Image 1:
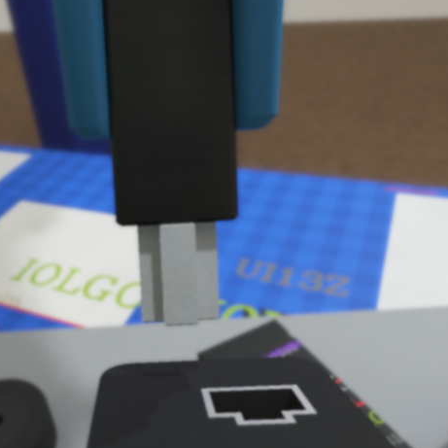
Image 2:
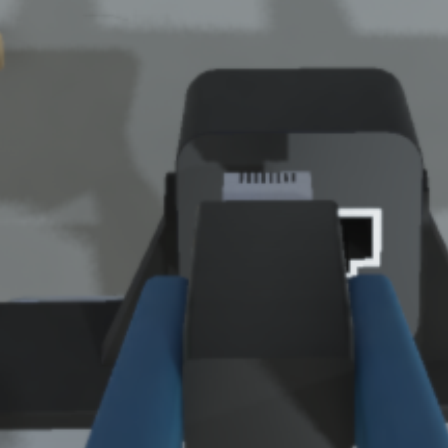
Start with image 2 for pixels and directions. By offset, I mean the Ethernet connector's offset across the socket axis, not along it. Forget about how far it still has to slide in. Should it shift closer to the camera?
No
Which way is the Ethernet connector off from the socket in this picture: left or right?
left
